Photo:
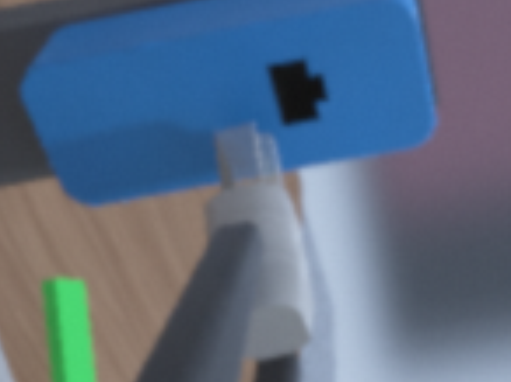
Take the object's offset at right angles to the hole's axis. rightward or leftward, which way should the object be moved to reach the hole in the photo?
rightward
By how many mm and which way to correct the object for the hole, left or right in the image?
7.3 mm right
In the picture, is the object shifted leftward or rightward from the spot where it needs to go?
It's shifted leftward.
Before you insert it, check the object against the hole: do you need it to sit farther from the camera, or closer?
Closer
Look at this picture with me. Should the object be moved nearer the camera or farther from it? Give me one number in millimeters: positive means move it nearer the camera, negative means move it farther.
+10.3 mm
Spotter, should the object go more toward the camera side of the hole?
Yes
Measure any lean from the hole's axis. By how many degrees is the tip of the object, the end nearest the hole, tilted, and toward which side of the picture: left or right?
13° to the left
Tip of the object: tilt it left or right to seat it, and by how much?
Right by 13°
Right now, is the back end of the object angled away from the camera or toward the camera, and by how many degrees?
Away from the camera, 18 degrees
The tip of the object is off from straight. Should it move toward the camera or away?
away
